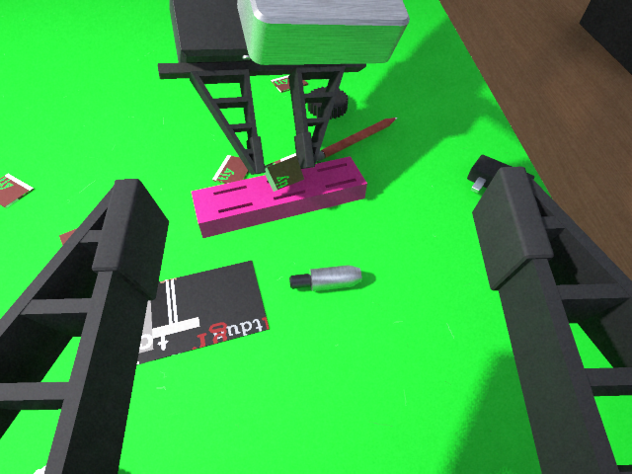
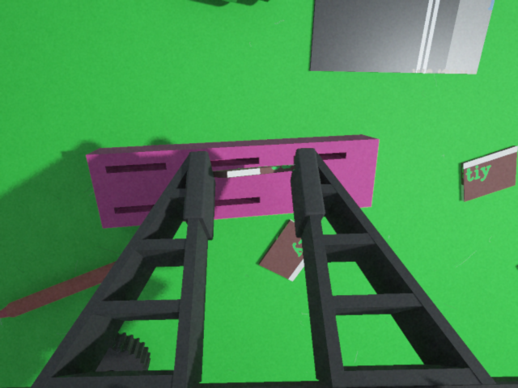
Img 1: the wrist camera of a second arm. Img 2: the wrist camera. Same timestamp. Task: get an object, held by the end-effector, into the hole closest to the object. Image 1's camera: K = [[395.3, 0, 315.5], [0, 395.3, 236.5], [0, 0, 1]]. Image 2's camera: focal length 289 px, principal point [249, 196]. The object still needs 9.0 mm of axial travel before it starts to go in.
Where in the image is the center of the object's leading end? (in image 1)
[288, 184]

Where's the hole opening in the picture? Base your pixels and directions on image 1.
[289, 195]

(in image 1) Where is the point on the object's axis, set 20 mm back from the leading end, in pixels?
[282, 170]

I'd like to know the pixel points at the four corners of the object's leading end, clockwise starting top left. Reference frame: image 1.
[272, 189], [303, 177], [304, 179], [273, 191]

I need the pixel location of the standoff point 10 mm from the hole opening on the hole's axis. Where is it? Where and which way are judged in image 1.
[289, 185]

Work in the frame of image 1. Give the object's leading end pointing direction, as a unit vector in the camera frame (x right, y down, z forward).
[0.13, 0.35, 0.93]

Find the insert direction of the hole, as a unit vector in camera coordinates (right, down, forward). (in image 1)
[-0.02, 0.63, 0.78]

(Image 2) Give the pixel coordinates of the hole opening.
[231, 162]

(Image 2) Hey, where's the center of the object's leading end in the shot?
[233, 171]

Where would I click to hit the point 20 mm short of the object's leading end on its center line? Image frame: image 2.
[250, 171]

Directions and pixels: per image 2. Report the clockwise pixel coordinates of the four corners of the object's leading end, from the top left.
[204, 171], [259, 166], [260, 171], [205, 177]

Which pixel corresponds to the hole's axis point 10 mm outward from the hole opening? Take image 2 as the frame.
[232, 167]

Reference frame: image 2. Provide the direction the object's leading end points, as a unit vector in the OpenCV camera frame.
[-0.35, -0.07, 0.93]

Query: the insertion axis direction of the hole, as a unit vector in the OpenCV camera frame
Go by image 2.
[-0.12, -0.33, 0.93]

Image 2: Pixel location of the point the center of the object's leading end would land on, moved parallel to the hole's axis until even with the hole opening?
[231, 166]

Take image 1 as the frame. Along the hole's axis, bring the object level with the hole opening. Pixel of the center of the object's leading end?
[289, 193]

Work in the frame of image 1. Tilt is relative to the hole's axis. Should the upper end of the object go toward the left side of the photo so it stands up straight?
No

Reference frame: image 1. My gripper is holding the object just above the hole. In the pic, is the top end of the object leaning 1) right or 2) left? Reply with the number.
2

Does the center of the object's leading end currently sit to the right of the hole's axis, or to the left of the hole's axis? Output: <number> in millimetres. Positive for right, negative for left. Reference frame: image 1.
-0.6

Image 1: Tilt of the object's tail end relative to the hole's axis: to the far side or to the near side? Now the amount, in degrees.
17° to the near side

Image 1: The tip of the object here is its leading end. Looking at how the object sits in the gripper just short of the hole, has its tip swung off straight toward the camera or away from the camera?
Its tip has swung 17° away from the camera.

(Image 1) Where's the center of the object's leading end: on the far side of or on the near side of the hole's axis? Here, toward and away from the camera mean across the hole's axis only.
far side

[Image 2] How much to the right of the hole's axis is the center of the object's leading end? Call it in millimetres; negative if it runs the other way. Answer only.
0.1
